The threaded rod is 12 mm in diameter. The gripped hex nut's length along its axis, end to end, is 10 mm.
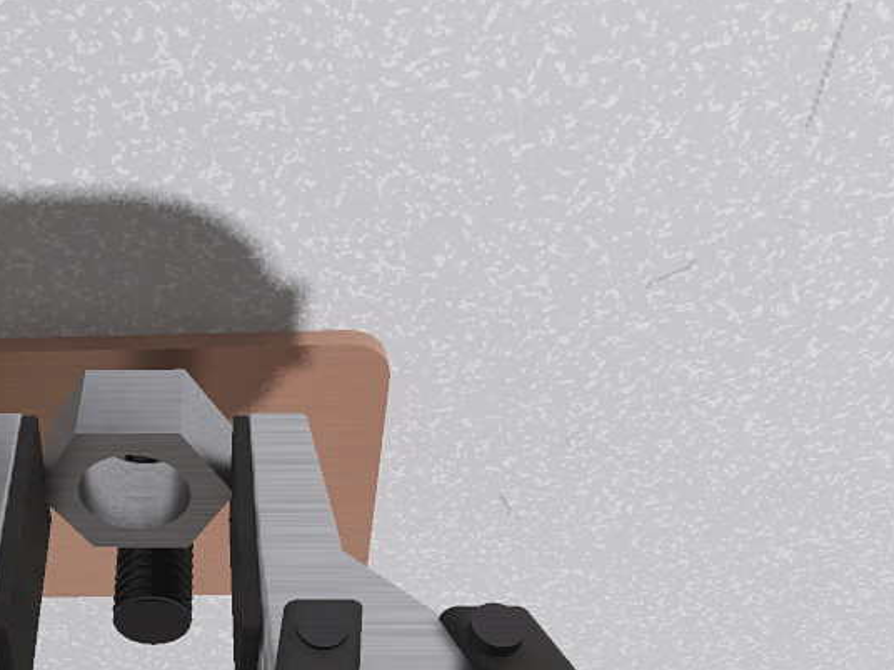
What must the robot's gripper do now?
Shift the gripped hex nut 2.7 mm right and 41.9 mm away from the camera. Then push it straight on.
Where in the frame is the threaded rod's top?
(152, 623)
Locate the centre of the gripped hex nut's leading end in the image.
(141, 427)
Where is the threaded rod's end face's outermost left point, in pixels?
(112, 621)
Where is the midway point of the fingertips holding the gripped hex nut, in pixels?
(138, 468)
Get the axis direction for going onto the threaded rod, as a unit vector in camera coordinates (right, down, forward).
[0.01, -0.68, 0.73]
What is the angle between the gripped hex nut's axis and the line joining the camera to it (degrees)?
46
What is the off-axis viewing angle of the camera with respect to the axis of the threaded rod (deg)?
56
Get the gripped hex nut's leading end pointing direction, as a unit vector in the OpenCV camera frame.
[0.04, -0.69, 0.72]
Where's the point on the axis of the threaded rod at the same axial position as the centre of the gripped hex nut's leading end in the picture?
(151, 632)
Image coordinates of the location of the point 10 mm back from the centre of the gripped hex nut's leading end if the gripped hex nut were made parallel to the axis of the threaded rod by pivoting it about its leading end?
(137, 491)
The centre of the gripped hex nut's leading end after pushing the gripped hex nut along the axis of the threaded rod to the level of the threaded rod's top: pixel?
(142, 418)
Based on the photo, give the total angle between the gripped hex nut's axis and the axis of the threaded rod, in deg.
2
